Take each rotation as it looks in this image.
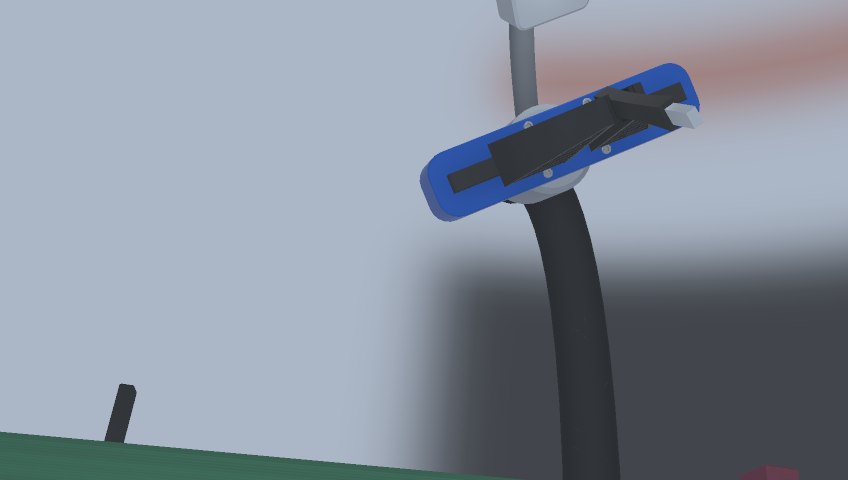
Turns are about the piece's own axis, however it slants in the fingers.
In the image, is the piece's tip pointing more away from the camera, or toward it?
Toward
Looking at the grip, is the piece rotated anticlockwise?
Yes
